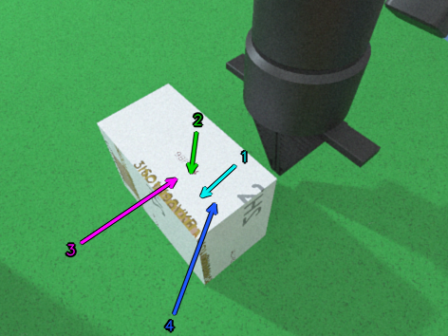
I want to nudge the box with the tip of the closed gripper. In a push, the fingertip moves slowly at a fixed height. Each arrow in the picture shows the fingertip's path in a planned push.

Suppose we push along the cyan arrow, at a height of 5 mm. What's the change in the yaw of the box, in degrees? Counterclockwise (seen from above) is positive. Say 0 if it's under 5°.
0
